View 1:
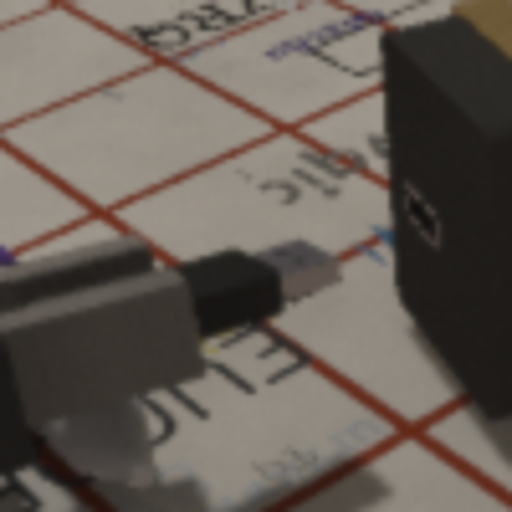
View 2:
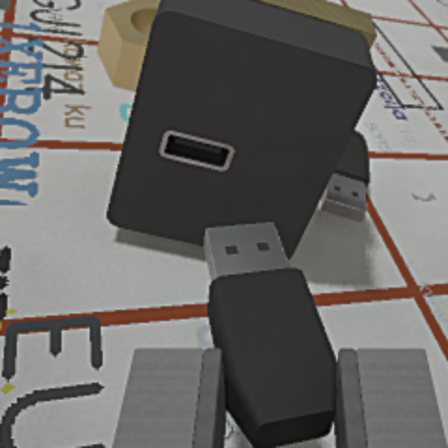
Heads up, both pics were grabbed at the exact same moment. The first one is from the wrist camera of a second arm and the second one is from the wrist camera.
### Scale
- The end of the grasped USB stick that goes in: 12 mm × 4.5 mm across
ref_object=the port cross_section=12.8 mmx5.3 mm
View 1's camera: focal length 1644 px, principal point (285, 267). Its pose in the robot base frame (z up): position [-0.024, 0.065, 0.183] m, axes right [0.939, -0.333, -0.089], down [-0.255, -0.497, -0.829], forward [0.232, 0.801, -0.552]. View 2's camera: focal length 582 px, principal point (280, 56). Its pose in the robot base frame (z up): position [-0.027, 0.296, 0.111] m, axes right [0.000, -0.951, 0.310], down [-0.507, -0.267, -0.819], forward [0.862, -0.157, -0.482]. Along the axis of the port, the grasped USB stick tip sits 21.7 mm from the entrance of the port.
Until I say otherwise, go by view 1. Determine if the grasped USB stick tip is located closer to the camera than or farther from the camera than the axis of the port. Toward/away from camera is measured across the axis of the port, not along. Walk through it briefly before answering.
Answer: View 1: tip at (321, 260), port at (420, 214)
View 2: tip at (238, 233), port at (196, 151)
Let g be the gap along the axis, d the offset away from view 1's camera, and s the offset downward in view 1
s ≈ 3.0 mm
In view 1 it looks 17.6 mm out along the axis: 0.95 g + 0.32 d = 17.6
In view 2 it looks 9.7 mm across the axis (right is positive): -0.88 d + 0.48 s = 9.7
Solving: g = 21.7 mm, d = -9.4 mm
So: Closer
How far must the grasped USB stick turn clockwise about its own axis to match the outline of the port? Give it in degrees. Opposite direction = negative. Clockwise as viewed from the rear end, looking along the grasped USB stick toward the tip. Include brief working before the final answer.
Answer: Across its tip, its midline runs from (320, 247) to (322, 272)
Matched to the port, that would run from (321, 248) to (320, 271)
So it's rolled about 10° counterclockwise
So: +10
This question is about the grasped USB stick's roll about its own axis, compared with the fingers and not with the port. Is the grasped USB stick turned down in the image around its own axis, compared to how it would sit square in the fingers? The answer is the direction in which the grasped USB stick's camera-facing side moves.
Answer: Yes
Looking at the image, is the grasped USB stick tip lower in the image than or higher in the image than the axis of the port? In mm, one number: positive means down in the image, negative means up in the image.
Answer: +3.0
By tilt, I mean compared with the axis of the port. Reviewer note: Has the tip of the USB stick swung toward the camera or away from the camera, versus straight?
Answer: The tip has swung 15° away from the camera.
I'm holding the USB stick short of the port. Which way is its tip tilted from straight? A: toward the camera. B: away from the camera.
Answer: B
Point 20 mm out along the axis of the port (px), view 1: (312, 243)
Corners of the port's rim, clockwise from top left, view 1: (405, 184), (435, 218), (436, 245), (406, 209)
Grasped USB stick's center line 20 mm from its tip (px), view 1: (216, 293)
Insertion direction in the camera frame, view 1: [0.94, -0.26, 0.23]
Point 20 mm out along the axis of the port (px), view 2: (182, 225)
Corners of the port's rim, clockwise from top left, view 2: (169, 133), (230, 149), (223, 167), (163, 153)
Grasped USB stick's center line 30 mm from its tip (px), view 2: (286, 400)
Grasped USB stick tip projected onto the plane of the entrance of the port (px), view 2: (245, 152)
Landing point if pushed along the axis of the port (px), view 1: (442, 226)
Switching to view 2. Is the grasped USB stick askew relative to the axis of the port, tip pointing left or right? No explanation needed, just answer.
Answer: Left
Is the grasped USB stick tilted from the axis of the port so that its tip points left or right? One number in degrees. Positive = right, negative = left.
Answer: -15
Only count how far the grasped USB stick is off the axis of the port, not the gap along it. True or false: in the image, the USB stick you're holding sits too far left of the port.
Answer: False
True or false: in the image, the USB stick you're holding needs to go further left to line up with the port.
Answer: True
